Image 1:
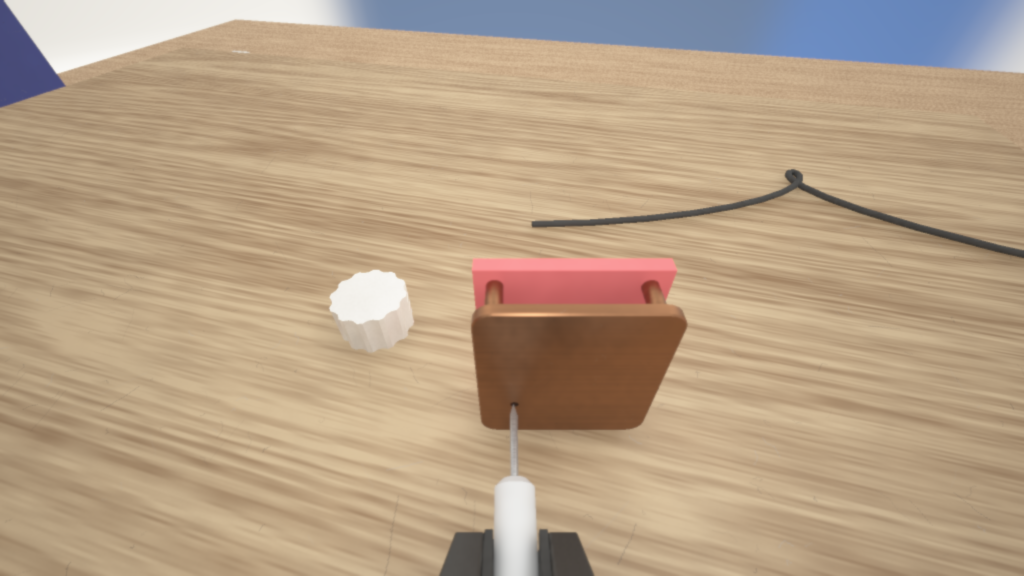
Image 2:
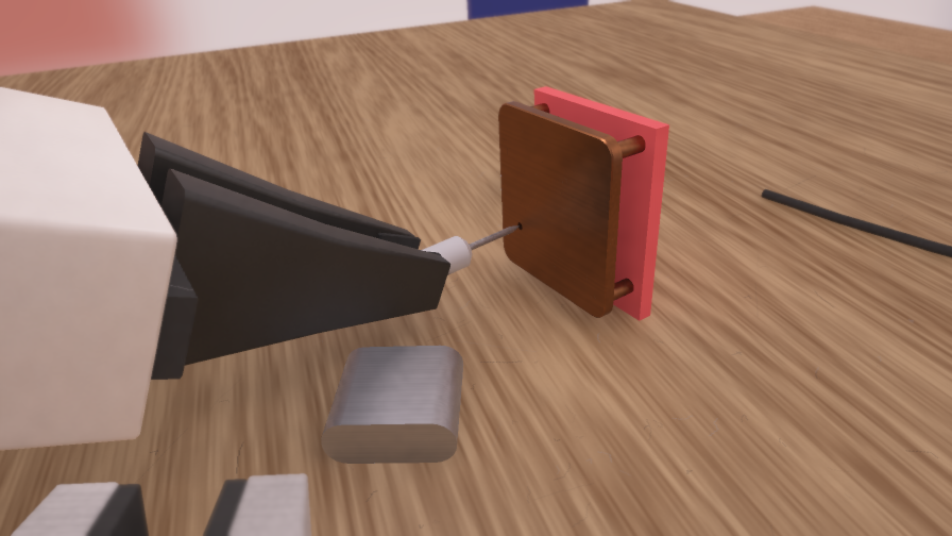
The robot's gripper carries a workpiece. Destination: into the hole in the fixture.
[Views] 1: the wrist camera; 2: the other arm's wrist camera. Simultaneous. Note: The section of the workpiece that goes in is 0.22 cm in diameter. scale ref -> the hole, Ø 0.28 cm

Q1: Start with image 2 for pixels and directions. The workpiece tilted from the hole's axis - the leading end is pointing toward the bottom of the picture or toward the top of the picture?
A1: up
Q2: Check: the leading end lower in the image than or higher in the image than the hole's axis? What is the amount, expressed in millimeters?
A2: 0 mm
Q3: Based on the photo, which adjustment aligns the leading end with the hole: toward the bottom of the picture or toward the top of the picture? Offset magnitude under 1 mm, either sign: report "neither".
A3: neither
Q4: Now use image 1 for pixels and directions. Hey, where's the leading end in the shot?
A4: (513, 404)
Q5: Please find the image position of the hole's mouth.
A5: (514, 404)
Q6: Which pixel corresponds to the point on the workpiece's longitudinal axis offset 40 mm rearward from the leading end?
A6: (515, 558)
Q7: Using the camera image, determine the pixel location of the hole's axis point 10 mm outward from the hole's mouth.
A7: (514, 435)
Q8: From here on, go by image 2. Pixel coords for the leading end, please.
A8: (519, 226)
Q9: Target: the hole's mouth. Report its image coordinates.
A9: (520, 226)
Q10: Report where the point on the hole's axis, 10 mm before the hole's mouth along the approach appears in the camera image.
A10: (496, 234)
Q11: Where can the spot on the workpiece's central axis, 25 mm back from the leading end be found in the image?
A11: (458, 252)
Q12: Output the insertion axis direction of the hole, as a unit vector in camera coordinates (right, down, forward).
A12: [0.83, -0.32, 0.45]
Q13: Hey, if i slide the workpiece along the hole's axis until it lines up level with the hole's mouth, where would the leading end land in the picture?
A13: (519, 226)
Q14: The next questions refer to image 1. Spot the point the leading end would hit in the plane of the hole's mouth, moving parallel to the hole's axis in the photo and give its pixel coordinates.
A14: (513, 404)
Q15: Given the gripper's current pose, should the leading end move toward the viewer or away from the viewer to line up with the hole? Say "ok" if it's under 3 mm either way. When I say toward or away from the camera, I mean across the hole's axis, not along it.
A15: ok
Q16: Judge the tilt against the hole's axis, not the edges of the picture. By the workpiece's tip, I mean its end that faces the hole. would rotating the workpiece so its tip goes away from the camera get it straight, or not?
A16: yes
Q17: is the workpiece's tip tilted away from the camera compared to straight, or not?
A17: no
